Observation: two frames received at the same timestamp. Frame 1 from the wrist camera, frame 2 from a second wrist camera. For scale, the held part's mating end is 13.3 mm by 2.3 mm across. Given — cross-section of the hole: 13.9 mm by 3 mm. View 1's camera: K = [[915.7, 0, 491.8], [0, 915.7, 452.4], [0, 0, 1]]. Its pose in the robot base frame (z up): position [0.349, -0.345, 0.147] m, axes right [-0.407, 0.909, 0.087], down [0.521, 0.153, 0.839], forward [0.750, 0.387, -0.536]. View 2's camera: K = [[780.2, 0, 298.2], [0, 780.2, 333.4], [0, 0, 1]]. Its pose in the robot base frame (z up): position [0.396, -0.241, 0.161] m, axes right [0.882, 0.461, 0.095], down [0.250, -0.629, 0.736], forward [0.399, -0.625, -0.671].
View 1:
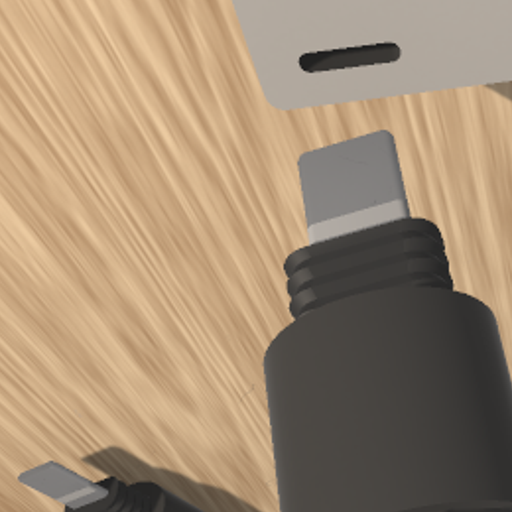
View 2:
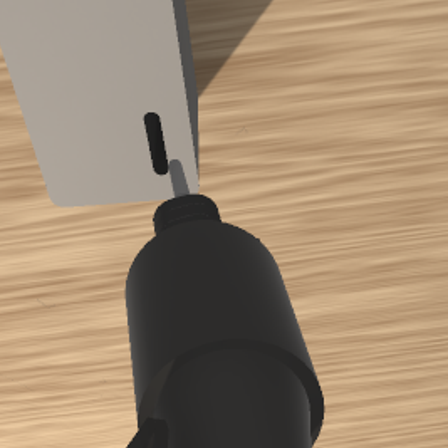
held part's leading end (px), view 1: [345, 147]
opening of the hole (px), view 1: [349, 57]
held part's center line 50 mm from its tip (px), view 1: [406, 487]
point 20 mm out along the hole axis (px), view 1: [350, 156]
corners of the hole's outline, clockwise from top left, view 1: [296, 54], [397, 41], [401, 60], [302, 73]
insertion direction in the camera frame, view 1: [-0.09, -0.84, 0.54]
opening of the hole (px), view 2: [156, 144]
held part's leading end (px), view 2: [182, 190]
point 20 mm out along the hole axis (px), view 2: [153, 211]
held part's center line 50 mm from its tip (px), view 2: [224, 381]
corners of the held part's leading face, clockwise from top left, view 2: [167, 161], [179, 158], [196, 216], [184, 219]
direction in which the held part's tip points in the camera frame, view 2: [-0.22, -0.64, 0.73]
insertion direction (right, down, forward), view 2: [-0.10, -0.74, 0.67]
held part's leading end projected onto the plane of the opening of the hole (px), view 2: [182, 150]
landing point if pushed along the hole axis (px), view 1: [345, 89]
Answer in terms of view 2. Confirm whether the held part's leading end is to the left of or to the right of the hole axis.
right
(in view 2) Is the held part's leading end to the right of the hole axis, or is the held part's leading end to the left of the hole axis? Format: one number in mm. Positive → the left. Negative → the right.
-5
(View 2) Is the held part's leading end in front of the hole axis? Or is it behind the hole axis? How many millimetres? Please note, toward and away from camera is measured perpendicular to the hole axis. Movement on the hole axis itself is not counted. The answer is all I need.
behind, 1 mm
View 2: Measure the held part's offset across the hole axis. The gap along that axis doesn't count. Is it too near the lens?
No
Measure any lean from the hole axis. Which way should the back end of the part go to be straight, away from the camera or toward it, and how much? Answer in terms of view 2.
Away from the camera, 7 degrees.
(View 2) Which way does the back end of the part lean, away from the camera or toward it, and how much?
Toward the camera, 7 degrees.
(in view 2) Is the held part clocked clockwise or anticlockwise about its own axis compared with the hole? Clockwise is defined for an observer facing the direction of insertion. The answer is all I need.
anticlockwise
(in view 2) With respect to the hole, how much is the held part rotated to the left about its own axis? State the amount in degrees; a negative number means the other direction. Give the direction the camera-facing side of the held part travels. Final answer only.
6
